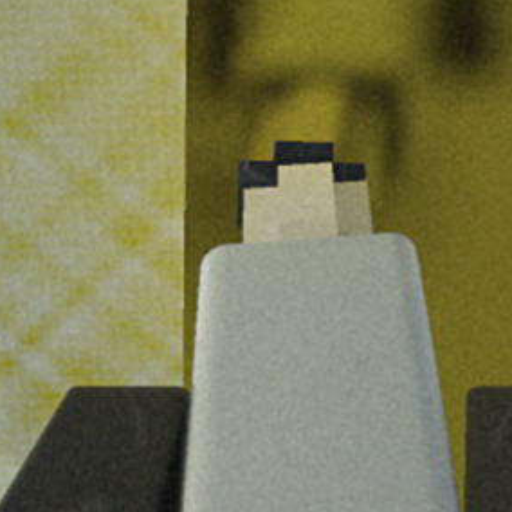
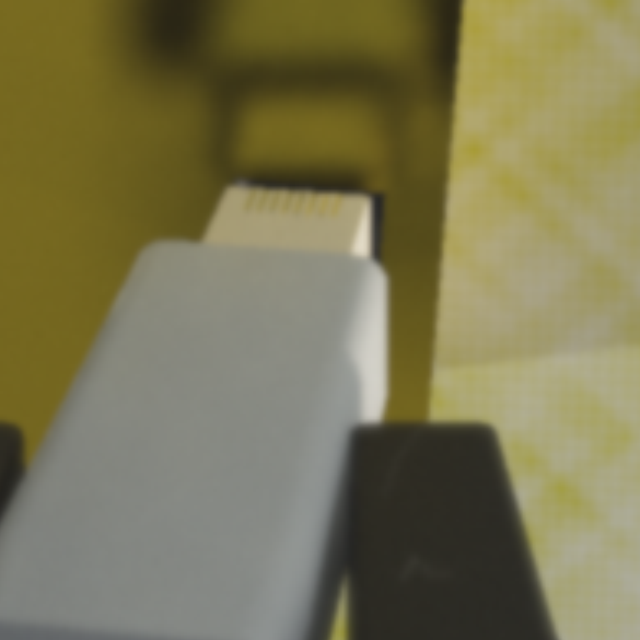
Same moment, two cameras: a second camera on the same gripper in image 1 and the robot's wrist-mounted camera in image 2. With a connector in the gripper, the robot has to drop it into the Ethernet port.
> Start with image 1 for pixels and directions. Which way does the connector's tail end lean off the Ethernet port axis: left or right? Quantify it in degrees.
Right, 4 degrees
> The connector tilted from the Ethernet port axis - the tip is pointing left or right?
Left
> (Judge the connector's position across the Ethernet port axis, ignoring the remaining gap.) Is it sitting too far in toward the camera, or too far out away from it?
Too far out away from it
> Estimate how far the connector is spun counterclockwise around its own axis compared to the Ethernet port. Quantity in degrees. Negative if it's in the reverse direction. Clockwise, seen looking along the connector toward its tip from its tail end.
4
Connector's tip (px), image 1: (306, 214)
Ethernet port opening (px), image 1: (301, 195)
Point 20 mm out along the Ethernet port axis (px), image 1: (290, 313)
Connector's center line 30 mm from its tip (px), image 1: (316, 414)
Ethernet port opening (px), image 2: (307, 226)
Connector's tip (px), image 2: (298, 227)
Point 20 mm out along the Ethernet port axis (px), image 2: (279, 364)
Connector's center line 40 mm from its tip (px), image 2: (182, 548)
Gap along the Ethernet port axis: 0.19 cm
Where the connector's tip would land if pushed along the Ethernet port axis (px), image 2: (301, 215)
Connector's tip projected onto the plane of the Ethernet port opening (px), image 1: (307, 204)
